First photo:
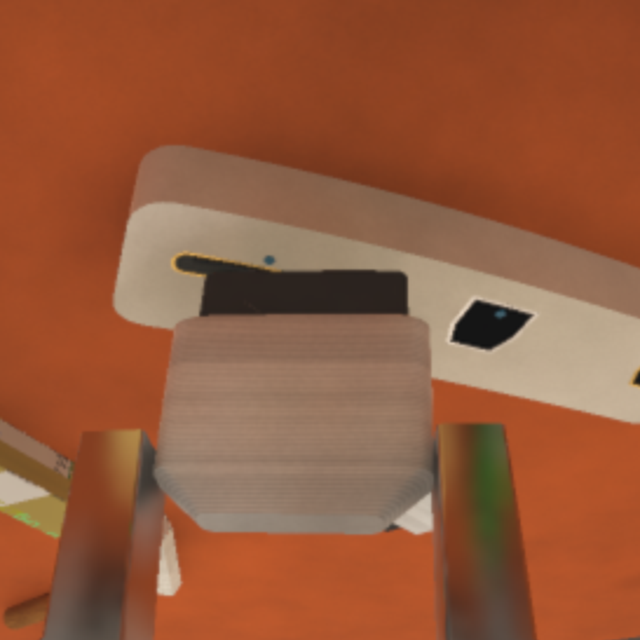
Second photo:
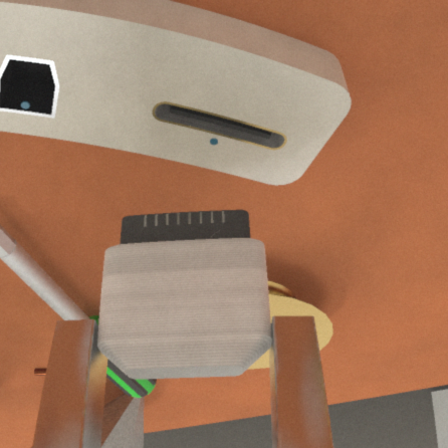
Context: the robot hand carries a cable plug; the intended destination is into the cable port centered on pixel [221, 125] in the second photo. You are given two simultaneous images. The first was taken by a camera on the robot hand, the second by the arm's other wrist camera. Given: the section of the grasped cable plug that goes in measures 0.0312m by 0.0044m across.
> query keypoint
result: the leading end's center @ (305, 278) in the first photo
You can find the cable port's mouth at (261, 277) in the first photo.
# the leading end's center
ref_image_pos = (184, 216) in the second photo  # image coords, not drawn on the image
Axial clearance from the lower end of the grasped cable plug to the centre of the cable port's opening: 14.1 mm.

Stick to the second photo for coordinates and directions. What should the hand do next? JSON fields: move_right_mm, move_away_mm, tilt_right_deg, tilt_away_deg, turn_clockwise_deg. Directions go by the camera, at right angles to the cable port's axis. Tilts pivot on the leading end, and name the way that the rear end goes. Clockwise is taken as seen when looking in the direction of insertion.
{"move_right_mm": 8.3, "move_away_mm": -17.7, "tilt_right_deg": -2, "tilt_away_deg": -1, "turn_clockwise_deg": 22}
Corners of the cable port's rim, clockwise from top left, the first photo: (178, 252), (348, 286), (339, 301), (173, 269)
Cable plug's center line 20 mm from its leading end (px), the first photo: (298, 388)
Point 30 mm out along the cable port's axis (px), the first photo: (252, 422)
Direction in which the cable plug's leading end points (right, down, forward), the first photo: [0.04, -0.93, 0.38]
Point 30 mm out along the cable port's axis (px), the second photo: (222, 222)
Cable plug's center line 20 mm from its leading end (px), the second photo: (184, 286)
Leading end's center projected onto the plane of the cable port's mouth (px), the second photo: (186, 175)
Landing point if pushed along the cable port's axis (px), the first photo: (307, 211)
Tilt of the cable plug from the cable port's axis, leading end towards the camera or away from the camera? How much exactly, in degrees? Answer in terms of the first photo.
1 degree away
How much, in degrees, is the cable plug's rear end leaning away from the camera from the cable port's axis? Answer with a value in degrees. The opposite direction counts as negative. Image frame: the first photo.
-1
